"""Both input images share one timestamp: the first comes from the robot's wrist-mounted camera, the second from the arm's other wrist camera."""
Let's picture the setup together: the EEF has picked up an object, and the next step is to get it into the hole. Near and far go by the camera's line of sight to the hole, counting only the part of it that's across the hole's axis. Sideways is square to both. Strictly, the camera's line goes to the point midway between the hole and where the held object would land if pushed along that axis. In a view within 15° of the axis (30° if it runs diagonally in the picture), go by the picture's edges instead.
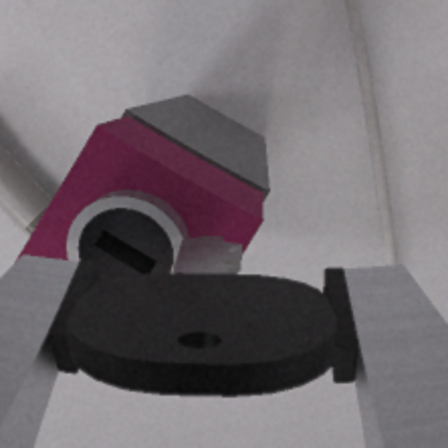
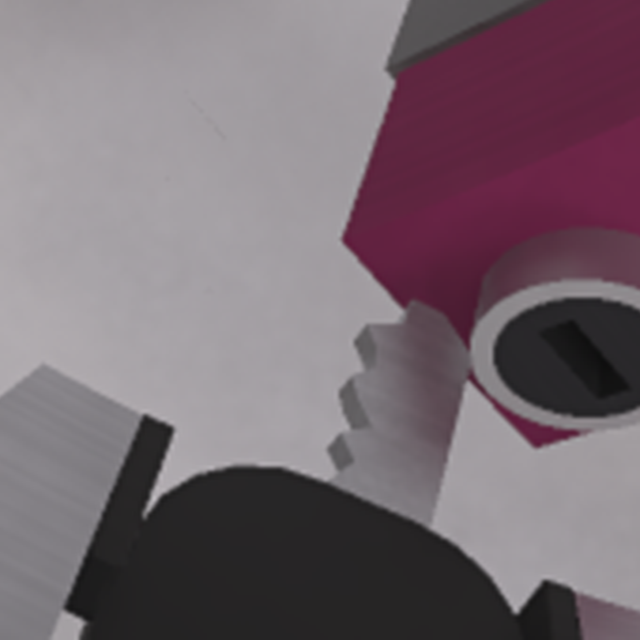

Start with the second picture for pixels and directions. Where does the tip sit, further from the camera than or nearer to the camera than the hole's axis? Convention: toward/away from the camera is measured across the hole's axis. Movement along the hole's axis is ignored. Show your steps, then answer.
The second picture: tip at (421, 315), hole at (585, 360)
The first picture: tip at (213, 243), hole at (125, 253)
Let g be the gap along the axis, d the offset away from the second picture's camera, and s the offset to the right in the second picture
s ≈ -13.3 mm
In the second picture it looks -2.5 mm out along the axis: 0.74 g + 0.67 d + 0.06 s = -2.5
In the first picture it looks 9.5 mm across the axis (right is positive): -0.84 d - 0.54 s = 9.5
Solving: g = 0.2 mm, d = -2.8 mm
Answer: nearer
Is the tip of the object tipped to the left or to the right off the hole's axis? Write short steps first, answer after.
Tip at (421, 315)
20 mm back along its center line: (362, 510)
If it were straight, that would be at (370, 517)
The difference has a component of 8.1 px to the left
At about 15.22 px/mm, that's 8.1 / 15.22 = 0.5 mm
Its back end leans asin(0.5 / 20) = 1° that way, so its tip points to the right
Answer: right
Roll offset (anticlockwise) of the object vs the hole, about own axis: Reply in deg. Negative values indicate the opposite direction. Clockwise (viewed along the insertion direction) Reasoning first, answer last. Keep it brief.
Across its tip, its midline runs from (406, 307) to (436, 322)
Matched to the hole, that would run from (411, 304) to (430, 326)
So it's rolled about 30° anticlockwise
Answer: 30
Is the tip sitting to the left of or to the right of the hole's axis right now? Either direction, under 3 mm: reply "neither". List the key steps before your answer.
Tip at (421, 315), hole at (585, 360)
Gap along the axis ≈ 0.2 mm
Pushed straight in, it lands at (421, 313)
Its miss has a component of 169.8 px to the left
Scale that way ≈ 12.74 px/mm
Offset = 169.8 / 12.74 = 13.3 mm
Answer: left
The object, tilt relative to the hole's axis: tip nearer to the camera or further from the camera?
further
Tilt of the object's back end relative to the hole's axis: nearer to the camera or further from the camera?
nearer
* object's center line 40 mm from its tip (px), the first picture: (200, 351)
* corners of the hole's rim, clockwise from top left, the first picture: (103, 228), (157, 261), (147, 277), (93, 244)
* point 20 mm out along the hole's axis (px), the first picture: (94, 292)
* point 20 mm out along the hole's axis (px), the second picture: (565, 566)
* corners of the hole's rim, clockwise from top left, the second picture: (537, 331), (572, 318), (632, 388), (598, 399)
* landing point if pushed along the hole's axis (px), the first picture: (213, 243)
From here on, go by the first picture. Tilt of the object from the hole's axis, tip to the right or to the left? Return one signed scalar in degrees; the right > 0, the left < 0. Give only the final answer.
-2
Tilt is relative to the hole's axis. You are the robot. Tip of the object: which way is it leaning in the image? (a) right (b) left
b
